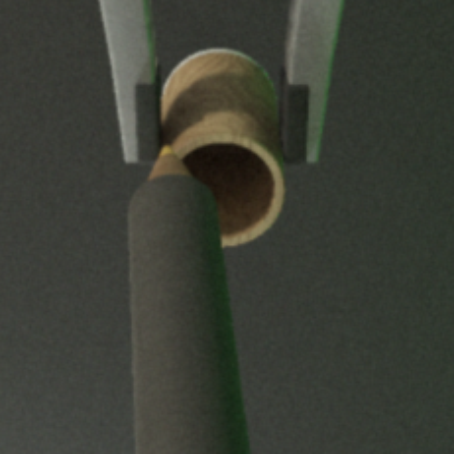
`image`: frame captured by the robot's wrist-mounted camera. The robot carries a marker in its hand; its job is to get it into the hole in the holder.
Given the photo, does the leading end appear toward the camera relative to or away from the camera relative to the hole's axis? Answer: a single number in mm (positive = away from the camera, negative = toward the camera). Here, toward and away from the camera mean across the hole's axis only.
-9.8
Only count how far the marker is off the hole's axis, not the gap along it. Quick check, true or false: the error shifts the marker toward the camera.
True
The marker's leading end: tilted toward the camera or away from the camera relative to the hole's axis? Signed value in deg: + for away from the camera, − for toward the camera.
-1
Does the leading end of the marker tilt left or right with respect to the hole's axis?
left
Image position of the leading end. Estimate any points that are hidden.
[167, 149]
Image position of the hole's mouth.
[221, 192]
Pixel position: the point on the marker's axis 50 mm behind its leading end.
[179, 296]
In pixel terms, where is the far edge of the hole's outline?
[221, 239]
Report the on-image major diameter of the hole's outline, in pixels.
108 px
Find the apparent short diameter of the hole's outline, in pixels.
96 px
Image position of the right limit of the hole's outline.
[275, 192]
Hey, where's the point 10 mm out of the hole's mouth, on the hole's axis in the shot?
[222, 217]
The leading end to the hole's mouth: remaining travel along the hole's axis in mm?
0.8 mm
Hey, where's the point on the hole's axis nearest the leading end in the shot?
[222, 194]
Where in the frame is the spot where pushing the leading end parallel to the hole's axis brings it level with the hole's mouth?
[167, 147]
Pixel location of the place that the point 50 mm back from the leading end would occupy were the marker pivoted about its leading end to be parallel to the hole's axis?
[162, 293]
